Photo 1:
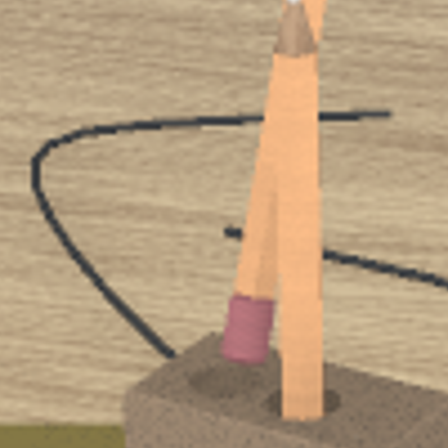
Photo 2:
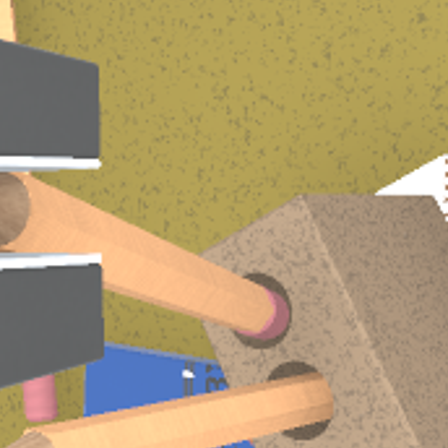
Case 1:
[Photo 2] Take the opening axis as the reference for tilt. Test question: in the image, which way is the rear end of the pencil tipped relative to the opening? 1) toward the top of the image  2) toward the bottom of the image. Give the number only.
1

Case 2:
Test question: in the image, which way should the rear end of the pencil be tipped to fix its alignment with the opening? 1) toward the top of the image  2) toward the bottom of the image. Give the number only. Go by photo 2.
2

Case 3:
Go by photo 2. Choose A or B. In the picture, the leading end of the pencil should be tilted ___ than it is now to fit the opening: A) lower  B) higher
B

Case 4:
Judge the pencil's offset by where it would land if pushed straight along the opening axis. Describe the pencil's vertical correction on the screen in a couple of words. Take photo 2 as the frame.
Move it up

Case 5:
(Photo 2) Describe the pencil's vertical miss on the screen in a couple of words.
Too far down

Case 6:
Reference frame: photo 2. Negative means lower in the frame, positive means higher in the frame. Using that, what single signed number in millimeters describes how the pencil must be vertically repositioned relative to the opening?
+0.8 mm

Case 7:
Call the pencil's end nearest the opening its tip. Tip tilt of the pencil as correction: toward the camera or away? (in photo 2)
As correction, the tip should be tilted 20.3° toward the camera.

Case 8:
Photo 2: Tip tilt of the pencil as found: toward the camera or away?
As found, the tip is tilted 20.3° away from the camera.

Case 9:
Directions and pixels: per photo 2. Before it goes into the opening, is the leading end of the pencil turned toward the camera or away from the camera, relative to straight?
away

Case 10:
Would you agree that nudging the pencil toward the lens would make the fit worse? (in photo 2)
Yes
